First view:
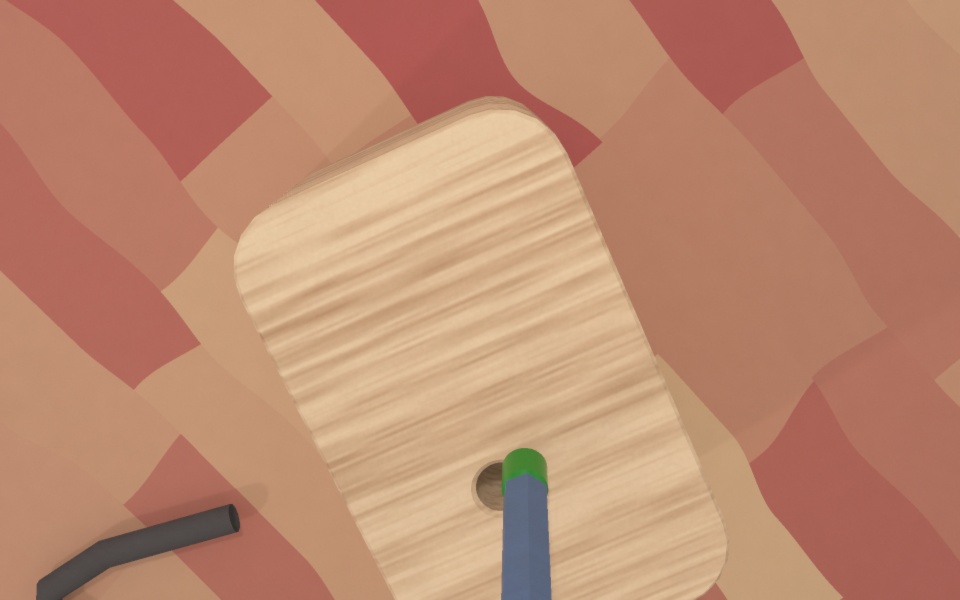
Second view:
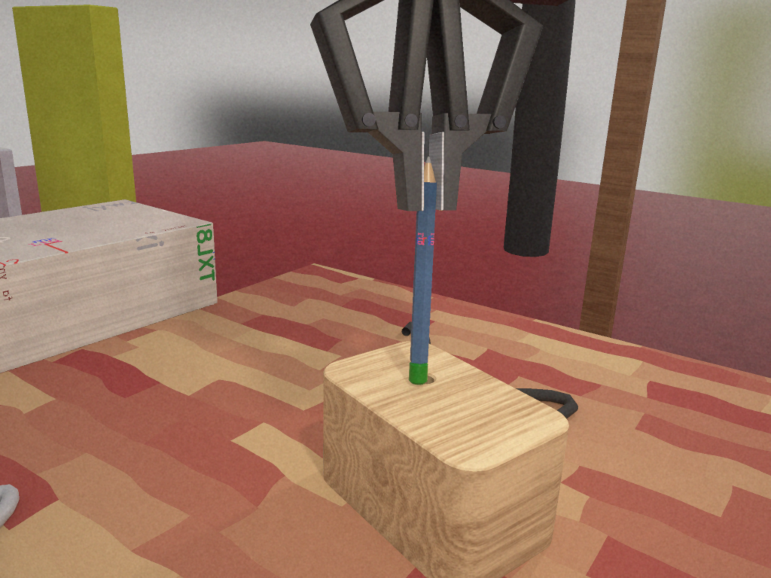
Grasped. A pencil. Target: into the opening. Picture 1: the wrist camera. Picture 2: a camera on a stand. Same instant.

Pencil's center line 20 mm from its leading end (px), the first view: (525, 534)

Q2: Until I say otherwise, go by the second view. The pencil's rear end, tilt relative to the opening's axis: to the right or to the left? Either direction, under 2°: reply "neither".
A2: neither

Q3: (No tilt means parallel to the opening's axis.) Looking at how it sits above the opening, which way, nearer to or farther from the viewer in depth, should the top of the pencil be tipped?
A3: Toward the viewer

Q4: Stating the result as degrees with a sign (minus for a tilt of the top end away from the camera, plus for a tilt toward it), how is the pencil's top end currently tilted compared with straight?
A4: -10°
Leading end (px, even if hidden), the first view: (524, 464)
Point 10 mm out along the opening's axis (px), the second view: (424, 355)
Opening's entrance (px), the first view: (502, 488)

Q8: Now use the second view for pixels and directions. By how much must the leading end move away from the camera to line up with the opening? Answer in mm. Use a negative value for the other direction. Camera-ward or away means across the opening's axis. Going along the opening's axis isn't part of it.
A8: 5.4

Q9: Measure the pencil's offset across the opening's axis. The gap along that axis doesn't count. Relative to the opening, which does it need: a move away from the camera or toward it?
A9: away
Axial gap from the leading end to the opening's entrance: 0.6 mm
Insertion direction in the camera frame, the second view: [-0.04, 0.94, 0.33]
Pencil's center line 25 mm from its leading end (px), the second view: (420, 320)
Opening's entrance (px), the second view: (423, 378)
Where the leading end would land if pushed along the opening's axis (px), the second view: (417, 384)
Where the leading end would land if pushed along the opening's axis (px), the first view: (524, 463)
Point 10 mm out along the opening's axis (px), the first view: (503, 513)
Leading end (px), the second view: (417, 382)
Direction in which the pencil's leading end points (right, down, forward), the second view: [-0.04, 0.99, 0.16]
